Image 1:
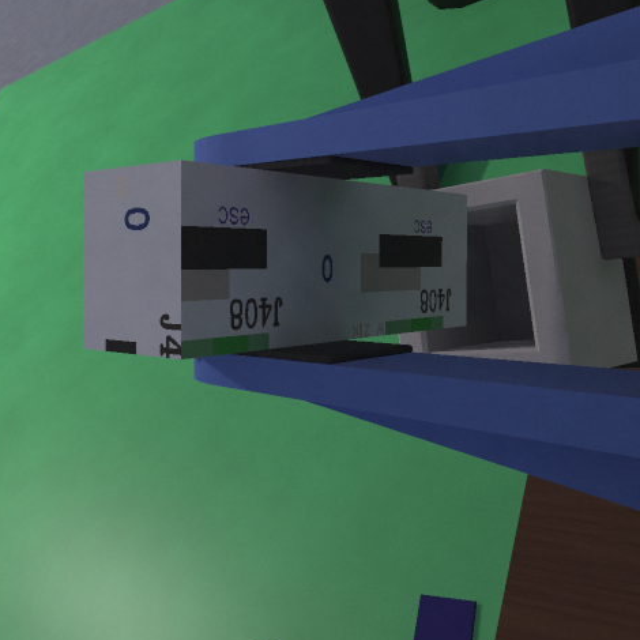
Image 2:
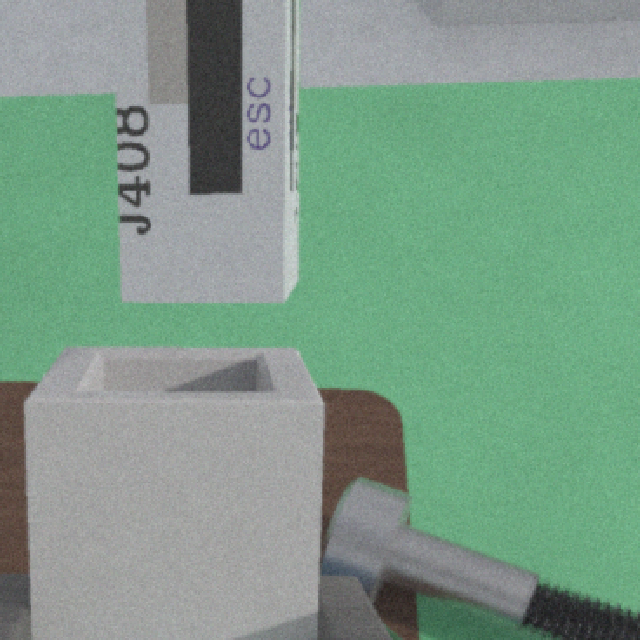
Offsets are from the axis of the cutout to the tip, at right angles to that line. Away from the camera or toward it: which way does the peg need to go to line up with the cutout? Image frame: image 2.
away
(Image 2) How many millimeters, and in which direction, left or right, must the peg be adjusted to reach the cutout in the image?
4.4 mm, left
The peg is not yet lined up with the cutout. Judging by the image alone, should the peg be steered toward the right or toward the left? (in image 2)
Toward the left
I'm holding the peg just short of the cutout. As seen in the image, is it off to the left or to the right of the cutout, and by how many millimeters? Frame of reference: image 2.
To the right, 4.4 mm
